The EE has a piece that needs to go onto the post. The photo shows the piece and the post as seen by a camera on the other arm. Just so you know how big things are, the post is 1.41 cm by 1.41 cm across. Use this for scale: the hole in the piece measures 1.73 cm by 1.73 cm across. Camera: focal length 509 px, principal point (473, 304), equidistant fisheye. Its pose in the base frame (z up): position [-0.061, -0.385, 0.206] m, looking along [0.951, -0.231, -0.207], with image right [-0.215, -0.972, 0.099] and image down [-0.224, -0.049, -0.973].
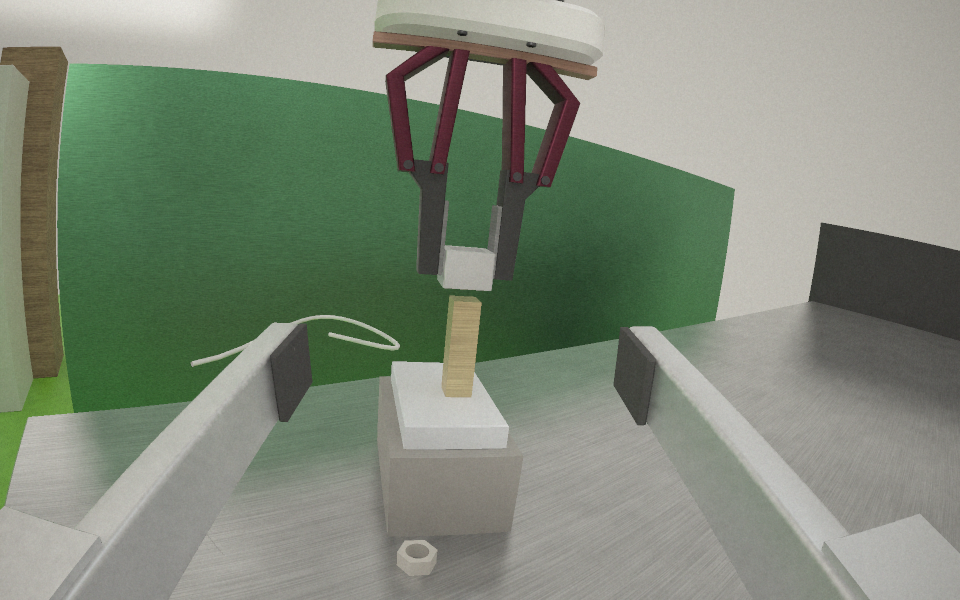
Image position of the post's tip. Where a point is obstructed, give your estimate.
(465, 299)
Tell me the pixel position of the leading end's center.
(463, 285)
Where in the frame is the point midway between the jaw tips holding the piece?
(463, 274)
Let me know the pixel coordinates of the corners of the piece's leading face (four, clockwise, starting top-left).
(436, 279), (481, 282), (492, 291), (442, 288)
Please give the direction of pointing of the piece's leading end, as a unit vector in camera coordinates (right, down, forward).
[-0.10, 0.97, 0.21]
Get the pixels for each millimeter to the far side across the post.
0.4
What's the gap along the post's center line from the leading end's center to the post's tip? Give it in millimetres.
7 mm
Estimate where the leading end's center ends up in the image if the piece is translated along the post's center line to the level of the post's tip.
(462, 297)
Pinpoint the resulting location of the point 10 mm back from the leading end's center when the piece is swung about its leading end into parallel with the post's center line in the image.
(465, 266)
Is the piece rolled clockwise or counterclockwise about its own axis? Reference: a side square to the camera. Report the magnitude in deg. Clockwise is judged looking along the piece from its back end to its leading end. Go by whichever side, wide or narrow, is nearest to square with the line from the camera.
counterclockwise, 11 deg
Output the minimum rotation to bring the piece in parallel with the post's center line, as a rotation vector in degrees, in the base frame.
[0, 0, 0]
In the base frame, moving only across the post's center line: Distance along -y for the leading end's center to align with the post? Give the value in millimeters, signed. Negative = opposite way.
1
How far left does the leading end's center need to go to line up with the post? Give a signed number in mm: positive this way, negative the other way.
-2
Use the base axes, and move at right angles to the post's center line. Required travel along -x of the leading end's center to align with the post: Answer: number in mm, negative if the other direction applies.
4
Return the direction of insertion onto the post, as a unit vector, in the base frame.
[0.00, 0.00, -1.00]
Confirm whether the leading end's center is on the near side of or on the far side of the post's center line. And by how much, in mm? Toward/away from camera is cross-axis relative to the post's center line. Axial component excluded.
Unclear from this view: probably between 1 mm to the near side and 11 mm to the far side. A closer look or another angle would help.
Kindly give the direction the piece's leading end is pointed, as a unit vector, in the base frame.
[0.00, 0.00, -1.00]
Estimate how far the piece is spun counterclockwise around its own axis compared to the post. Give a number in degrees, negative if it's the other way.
-2
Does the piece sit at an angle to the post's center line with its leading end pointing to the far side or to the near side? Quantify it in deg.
0 deg
